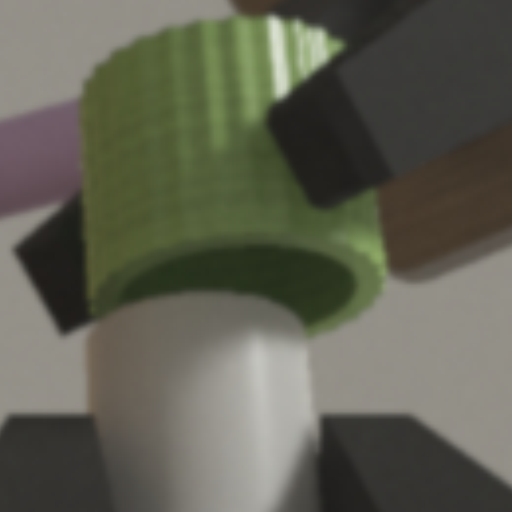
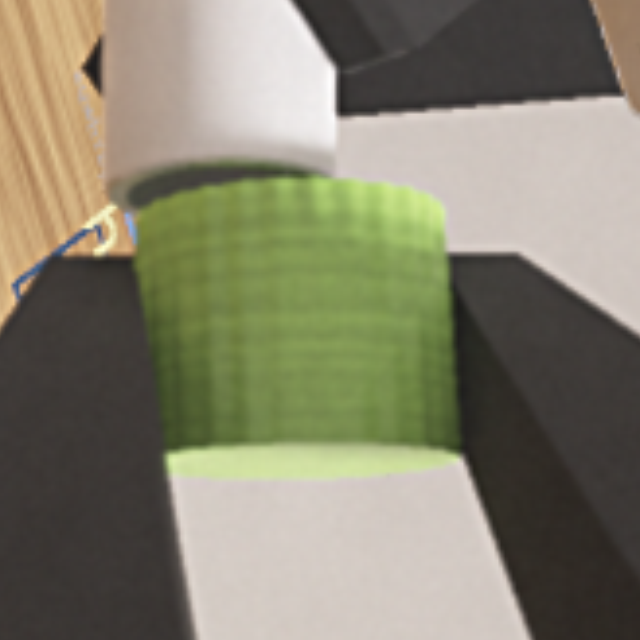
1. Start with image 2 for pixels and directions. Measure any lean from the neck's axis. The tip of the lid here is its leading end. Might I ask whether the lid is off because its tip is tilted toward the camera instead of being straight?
Yes
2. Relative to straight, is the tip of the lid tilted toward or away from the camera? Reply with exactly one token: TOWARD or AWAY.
TOWARD
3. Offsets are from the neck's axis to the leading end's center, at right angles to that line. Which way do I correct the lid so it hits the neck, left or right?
left
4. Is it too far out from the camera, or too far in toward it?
Too far out from the camera, 0.8 mm.
